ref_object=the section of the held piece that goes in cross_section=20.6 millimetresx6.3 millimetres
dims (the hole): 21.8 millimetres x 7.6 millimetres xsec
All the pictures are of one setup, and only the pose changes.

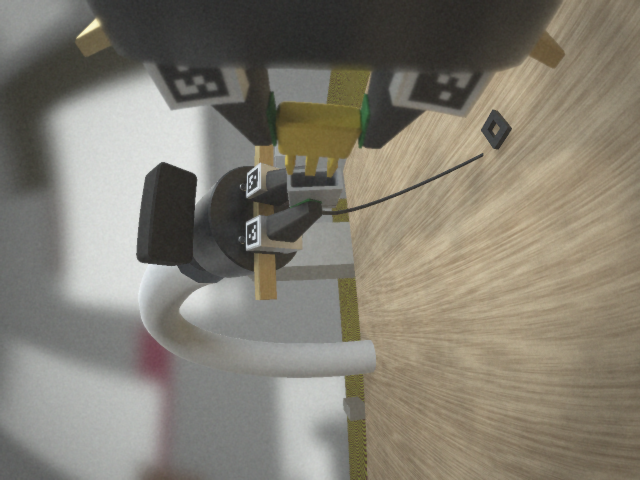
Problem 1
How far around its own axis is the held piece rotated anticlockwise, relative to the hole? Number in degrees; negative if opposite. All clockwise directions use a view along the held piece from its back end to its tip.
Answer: -5
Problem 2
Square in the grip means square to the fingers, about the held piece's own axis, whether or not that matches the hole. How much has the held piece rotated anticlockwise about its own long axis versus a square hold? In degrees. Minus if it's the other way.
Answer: 0
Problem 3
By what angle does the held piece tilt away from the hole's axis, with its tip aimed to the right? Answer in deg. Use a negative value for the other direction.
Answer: -3
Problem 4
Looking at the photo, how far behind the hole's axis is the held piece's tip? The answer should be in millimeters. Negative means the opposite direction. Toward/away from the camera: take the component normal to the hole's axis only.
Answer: 0.3
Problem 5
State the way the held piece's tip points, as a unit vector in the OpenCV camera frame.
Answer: [-0.10, 0.15, 0.98]
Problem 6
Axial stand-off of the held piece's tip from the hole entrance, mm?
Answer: 8.7 mm

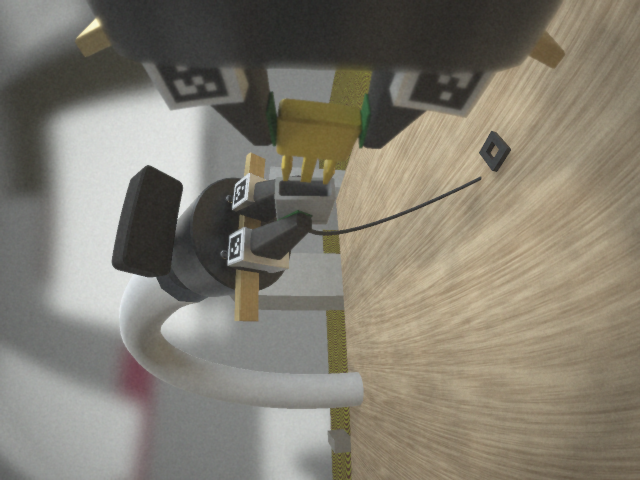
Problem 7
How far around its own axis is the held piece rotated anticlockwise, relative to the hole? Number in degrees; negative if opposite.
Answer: -3
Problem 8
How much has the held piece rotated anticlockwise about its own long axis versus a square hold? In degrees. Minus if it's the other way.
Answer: 0
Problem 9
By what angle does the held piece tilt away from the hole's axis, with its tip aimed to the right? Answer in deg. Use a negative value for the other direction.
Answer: -3
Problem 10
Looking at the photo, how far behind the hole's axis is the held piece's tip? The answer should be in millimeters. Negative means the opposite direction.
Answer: 4.7
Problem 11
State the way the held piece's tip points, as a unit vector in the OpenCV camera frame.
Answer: [-0.15, 0.26, 0.95]
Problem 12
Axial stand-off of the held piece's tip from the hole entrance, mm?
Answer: 2.0 mm

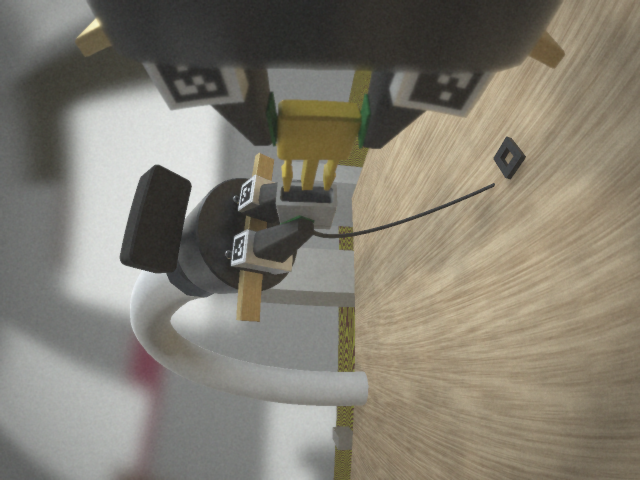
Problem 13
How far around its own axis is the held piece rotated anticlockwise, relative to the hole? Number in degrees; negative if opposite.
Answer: 7
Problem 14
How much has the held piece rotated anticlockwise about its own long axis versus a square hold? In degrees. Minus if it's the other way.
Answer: 8
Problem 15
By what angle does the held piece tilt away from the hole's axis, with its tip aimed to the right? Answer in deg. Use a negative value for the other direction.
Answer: -5
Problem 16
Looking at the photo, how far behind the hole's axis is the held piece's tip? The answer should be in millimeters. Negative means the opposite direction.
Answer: 3.4
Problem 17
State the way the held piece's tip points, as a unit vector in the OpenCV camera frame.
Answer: [-0.14, 0.39, 0.91]
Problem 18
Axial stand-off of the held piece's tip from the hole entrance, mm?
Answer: 2.2 mm
